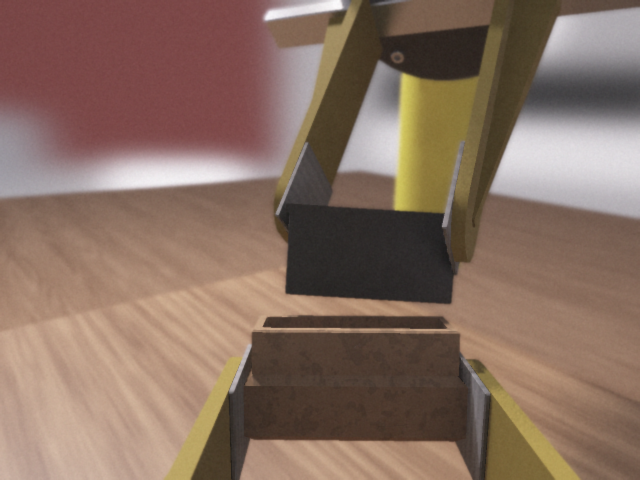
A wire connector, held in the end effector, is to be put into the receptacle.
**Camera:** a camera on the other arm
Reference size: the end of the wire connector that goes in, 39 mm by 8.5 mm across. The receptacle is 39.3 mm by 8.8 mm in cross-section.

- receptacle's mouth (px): (353, 322)
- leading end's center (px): (366, 296)
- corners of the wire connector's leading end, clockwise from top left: (287, 288), (442, 298), (452, 305), (284, 294)
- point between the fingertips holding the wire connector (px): (365, 245)
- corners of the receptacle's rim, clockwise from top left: (267, 316), (438, 317), (448, 329), (261, 327)
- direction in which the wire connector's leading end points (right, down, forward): [-0.06, 1.00, 0.06]
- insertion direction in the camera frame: [0.00, 1.00, 0.10]
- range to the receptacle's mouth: 10.3 cm
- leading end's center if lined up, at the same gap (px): (353, 306)

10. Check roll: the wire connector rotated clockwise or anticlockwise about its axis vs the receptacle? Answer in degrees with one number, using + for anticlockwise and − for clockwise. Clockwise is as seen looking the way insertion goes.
0.2

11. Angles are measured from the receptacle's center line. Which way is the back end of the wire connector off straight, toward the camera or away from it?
Away from the camera, by 2.6°.

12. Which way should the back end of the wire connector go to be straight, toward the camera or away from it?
Toward the camera, by 2.6°.

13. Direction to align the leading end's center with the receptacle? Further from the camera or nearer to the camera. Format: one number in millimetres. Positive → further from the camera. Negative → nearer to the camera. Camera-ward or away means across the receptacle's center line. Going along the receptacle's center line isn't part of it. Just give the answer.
-10.2

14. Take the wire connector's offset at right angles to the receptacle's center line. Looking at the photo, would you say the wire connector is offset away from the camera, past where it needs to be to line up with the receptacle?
Yes

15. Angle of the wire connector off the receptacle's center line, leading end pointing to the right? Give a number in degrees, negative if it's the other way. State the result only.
-3.0

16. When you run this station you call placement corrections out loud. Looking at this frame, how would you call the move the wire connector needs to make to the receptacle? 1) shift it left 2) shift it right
1

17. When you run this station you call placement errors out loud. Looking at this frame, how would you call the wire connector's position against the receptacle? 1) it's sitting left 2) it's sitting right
2

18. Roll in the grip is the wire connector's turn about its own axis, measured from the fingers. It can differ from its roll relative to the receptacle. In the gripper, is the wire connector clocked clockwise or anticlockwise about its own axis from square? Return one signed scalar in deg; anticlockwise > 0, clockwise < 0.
26.3
